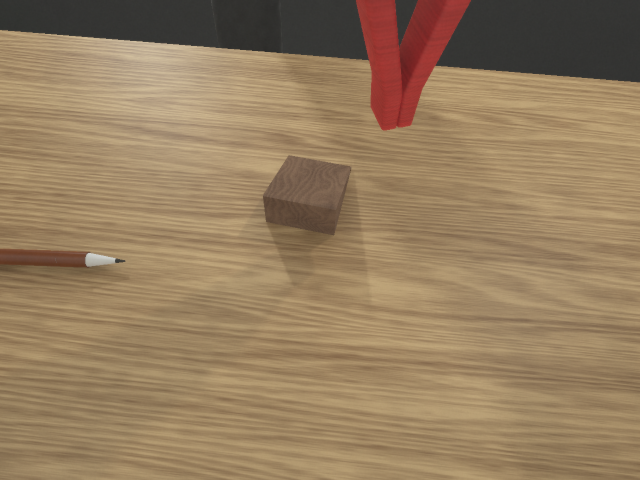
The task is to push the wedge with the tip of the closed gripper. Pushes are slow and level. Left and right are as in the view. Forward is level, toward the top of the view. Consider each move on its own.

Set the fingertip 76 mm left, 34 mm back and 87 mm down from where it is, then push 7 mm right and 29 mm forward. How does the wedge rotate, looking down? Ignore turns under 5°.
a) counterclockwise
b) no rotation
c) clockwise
c

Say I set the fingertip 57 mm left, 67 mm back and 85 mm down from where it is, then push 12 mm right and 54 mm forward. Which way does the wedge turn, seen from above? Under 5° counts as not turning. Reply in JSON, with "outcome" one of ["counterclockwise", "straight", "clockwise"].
{"outcome": "counterclockwise"}

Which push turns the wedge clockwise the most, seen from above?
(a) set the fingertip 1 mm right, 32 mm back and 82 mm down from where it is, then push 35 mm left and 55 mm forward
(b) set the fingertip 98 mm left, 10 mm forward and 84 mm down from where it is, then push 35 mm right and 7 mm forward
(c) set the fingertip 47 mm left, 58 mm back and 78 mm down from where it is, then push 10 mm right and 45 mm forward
(b)

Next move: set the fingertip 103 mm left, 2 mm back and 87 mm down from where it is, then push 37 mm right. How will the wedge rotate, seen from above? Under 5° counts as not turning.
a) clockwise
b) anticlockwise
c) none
b

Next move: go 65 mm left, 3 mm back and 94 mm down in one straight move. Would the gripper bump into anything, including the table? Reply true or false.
true

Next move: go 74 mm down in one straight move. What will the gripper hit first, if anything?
Nothing
